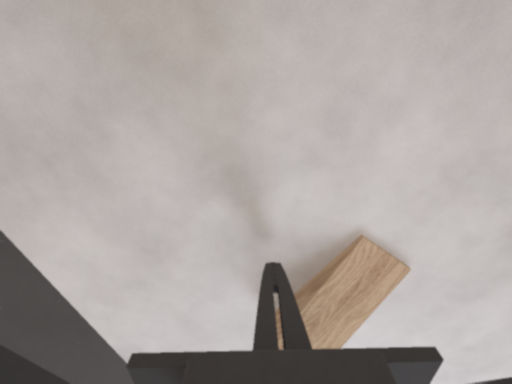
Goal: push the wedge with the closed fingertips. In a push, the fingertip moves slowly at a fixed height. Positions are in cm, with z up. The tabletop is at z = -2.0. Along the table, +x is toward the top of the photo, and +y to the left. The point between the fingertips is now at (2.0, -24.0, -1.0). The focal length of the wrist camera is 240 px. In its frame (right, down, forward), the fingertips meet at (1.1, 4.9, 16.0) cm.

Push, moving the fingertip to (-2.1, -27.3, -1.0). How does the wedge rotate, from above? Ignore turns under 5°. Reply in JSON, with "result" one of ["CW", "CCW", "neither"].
{"result": "neither"}
